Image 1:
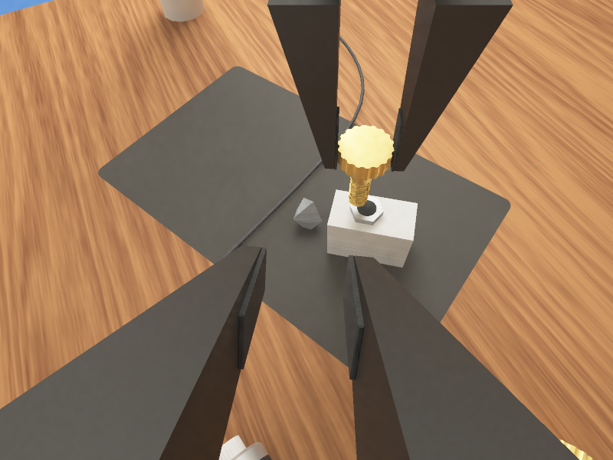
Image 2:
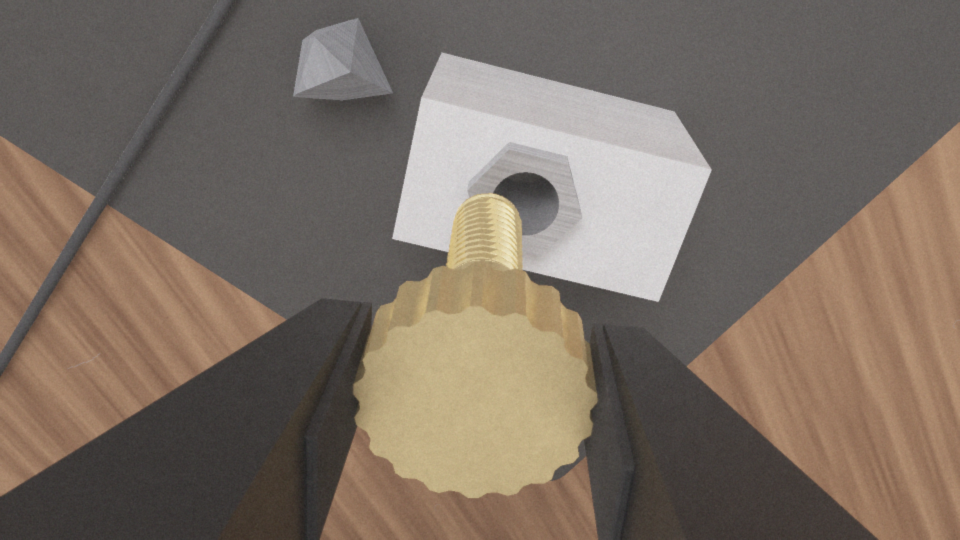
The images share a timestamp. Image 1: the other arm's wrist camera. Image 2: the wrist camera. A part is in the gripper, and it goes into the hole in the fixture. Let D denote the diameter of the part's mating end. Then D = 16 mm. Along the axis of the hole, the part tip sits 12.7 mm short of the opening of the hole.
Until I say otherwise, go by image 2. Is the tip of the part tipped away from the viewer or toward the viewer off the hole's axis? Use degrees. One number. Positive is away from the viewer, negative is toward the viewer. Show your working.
If it were straight, the part would be seen about 24° from end-on
It's seen about 26° from end-on
Its back end leans 26 - 24 = 2° away from the viewer, so its tip points toward the viewer
Answer: -2
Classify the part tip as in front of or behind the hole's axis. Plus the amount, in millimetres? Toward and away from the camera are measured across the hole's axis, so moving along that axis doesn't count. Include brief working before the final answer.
Image 2: tip at [487, 223], hole at [524, 204]
Image 1: tip at [357, 199], hole at [366, 207]
Let g be the gap along the axis, d the offset away from image 2's camera, and s the offset to the right in image 2
s ≈ -8.7 mm
In image 2 it looks 4.2 mm out along the axis: 0.38 g + 0.92 d + 0.06 s = 4.2
In image 1 it looks 6.1 mm out along the axis: 0.57 g - 0.81 d + 0.15 s = 6.1
Solving: g = 12.8 mm, d = -0.1 mm
Answer: In front, 0.1 mm
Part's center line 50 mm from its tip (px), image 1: [363, 160]
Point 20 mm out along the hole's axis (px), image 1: [369, 194]
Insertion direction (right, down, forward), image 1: [0.04, 0.51, 0.86]
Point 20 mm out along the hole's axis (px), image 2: [525, 238]
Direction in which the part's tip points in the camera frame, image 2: [0.04, -0.50, 0.87]
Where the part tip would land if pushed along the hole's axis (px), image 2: [489, 202]
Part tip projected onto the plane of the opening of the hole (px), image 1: [356, 207]
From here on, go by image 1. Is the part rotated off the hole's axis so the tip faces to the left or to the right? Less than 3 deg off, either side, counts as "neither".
neither
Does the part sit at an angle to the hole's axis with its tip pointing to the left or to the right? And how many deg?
Left, 1 deg
